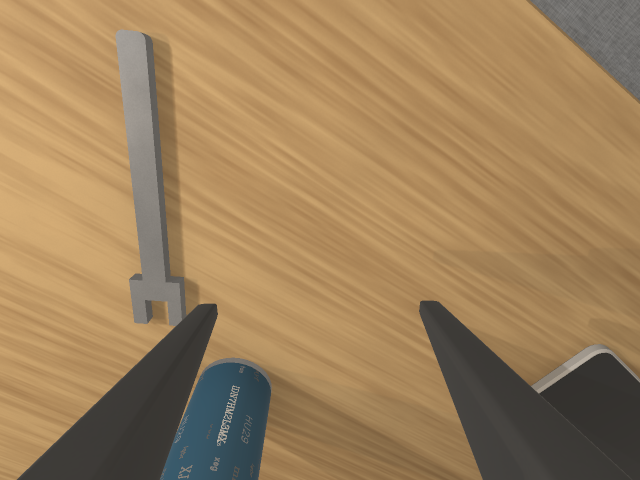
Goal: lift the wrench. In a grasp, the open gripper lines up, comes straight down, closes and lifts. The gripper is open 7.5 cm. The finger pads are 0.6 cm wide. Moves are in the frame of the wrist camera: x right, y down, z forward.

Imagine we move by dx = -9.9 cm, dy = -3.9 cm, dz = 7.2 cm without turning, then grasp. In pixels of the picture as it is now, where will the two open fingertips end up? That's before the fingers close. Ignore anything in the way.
(81, 216) and (211, 214)

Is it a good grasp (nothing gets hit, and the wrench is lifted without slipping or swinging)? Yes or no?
Yes

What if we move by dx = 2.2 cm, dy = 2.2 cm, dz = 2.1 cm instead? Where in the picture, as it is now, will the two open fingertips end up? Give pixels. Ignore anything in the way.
(282, 349) and (456, 347)

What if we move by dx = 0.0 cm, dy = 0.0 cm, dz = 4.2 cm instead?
(242, 292) and (395, 290)

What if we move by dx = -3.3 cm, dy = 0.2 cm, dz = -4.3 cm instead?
(33, 349) and (335, 345)

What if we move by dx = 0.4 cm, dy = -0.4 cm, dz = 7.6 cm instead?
(262, 276) and (390, 274)
